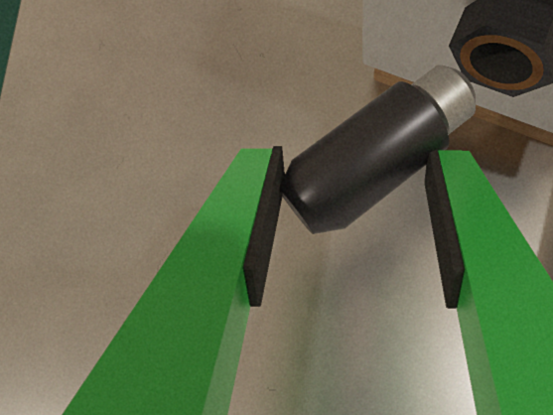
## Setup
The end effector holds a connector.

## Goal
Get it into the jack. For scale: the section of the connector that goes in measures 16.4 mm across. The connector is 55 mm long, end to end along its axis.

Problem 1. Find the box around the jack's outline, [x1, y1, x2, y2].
[469, 42, 532, 83]
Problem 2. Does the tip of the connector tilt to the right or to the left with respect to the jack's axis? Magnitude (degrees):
Right, 28 degrees
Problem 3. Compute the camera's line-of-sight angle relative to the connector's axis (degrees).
63 degrees
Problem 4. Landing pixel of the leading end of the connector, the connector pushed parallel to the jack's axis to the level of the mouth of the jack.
(470, 61)
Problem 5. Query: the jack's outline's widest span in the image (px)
65 px
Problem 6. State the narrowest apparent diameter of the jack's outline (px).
39 px
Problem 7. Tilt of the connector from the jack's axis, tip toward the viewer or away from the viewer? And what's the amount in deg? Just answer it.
Toward, 1 degree
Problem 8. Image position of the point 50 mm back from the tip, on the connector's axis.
(311, 200)
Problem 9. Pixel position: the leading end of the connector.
(460, 86)
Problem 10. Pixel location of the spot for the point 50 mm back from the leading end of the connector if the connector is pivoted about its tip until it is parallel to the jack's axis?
(390, 257)
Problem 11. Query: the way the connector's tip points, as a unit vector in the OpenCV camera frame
[0.78, -0.60, 0.19]
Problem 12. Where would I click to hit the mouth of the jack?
(500, 64)
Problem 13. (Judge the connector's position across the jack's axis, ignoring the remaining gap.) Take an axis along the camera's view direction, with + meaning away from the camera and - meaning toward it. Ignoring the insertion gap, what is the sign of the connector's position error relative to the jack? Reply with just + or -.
+
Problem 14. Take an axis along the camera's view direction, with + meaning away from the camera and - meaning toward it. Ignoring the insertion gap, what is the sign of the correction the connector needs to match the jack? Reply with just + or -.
-
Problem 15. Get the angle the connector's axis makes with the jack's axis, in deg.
28 degrees
